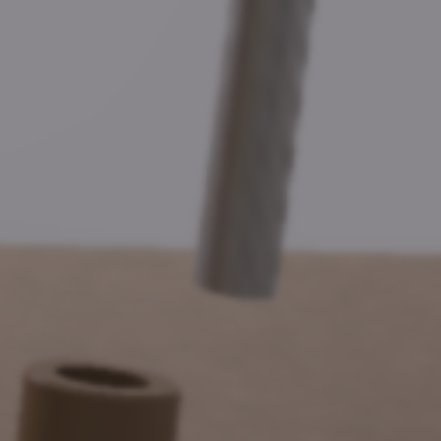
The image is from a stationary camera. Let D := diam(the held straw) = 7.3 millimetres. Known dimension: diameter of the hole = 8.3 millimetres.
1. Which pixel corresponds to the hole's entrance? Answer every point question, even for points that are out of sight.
[102, 377]

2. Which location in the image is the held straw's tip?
[234, 288]

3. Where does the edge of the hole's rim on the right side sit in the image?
[151, 383]

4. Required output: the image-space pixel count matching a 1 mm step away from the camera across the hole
2.3

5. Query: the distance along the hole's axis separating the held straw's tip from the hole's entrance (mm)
7.9 mm

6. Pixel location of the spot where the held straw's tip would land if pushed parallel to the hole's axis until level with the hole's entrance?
[224, 378]

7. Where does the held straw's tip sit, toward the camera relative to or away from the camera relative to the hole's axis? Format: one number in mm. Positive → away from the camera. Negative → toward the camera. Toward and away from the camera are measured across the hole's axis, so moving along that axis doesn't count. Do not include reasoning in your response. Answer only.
+7.1

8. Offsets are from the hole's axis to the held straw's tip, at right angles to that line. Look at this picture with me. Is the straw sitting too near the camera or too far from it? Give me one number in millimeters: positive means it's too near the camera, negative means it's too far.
-7.1 mm
